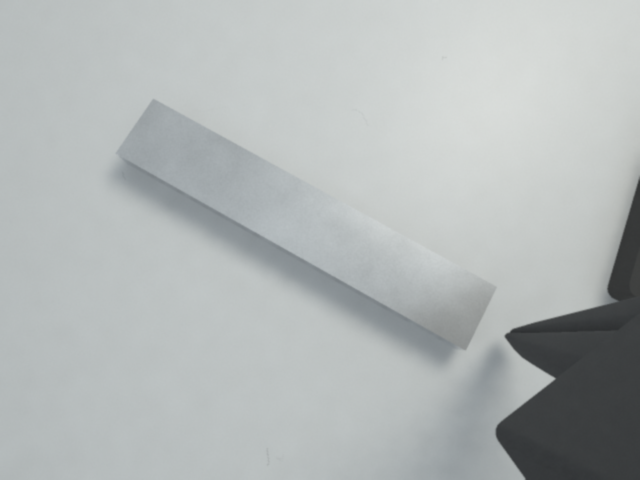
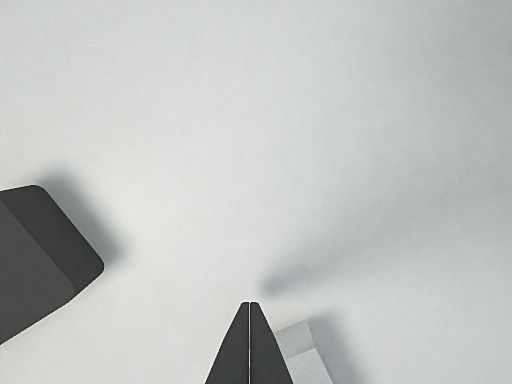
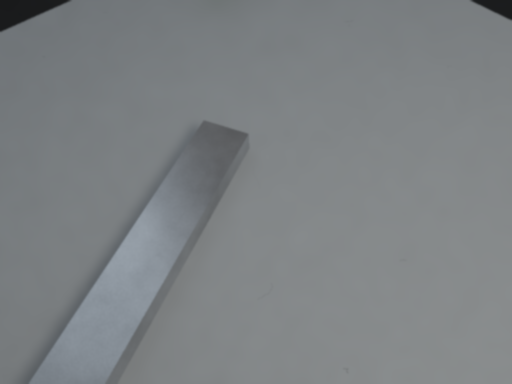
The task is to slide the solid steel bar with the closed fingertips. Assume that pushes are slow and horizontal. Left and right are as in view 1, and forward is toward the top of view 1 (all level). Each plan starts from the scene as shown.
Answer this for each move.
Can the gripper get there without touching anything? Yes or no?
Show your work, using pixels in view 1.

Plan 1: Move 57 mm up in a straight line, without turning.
Path of the gripper's tip: (513, 339) to (580, 343)
Height above the table: 9 mm to 66 mm
Nothing is in the way.
Answer: Yes

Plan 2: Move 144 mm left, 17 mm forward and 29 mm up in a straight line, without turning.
Path of the gripper's tip: (513, 339) to (200, 299)
Height above the table: 9 mm to 38 mm
After 16 mm, a finger hits the solid steel bar at (474, 331).
Answer: No
